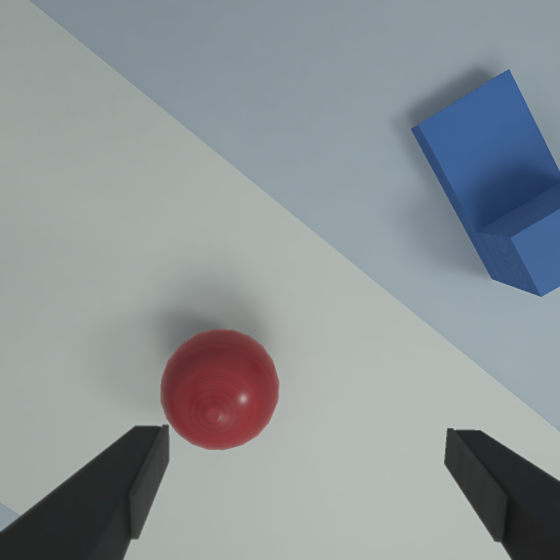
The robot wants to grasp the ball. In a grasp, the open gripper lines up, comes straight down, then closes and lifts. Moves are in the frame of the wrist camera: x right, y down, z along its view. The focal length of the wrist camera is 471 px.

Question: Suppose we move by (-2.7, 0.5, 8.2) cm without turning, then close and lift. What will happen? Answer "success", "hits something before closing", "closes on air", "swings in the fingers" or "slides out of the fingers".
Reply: success
